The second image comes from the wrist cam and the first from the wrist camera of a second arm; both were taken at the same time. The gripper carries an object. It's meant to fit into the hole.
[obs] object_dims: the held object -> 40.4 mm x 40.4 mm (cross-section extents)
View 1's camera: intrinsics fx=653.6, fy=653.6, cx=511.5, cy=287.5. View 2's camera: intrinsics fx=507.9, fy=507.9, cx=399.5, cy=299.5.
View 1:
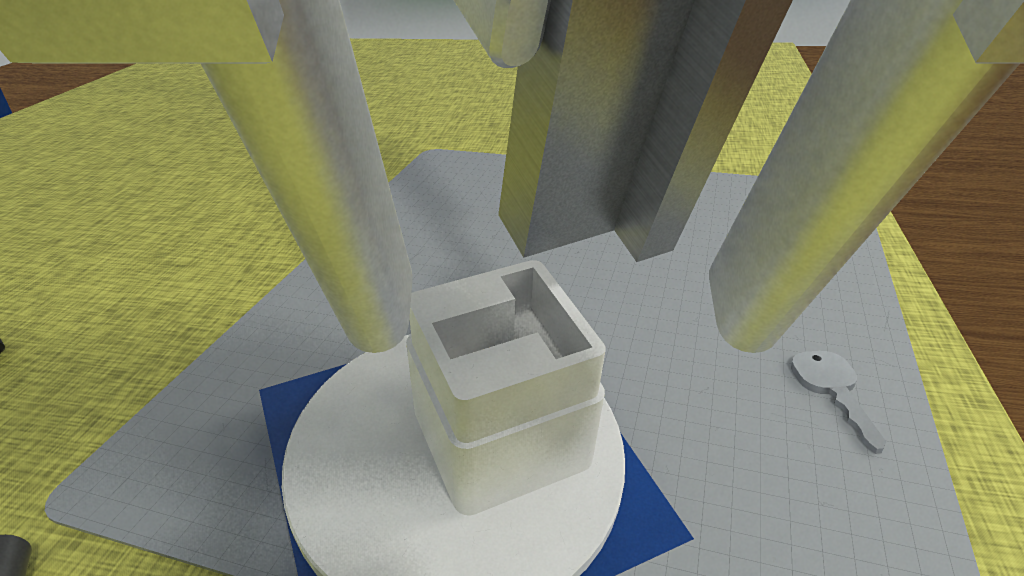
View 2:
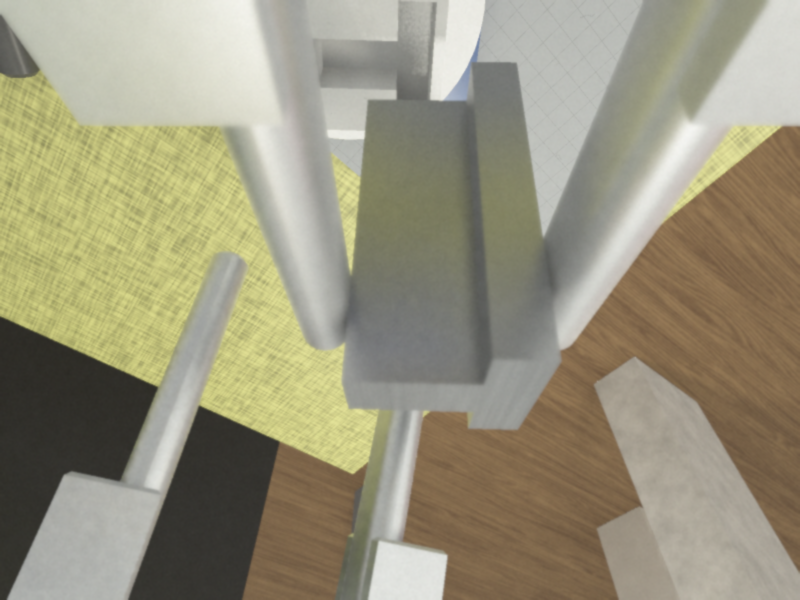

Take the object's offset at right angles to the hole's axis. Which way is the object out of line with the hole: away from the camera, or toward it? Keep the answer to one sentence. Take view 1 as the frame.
It is out of line away from the camera.
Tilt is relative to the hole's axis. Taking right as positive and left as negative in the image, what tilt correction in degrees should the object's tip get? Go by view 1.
5.7°
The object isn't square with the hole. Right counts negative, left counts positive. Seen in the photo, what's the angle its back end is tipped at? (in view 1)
-5.7°
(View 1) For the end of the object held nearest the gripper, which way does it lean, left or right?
right
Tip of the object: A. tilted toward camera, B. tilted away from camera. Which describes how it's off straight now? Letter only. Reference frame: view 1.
B
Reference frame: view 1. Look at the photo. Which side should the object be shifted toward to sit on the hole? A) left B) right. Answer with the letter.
A
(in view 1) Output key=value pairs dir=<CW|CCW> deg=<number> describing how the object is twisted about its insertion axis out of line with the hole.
dir=CCW deg=1.5
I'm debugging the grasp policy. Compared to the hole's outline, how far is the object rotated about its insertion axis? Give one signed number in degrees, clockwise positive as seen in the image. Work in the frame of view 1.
-1.5°
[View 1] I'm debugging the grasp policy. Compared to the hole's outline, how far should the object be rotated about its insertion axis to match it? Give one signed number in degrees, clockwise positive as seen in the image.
1.5°
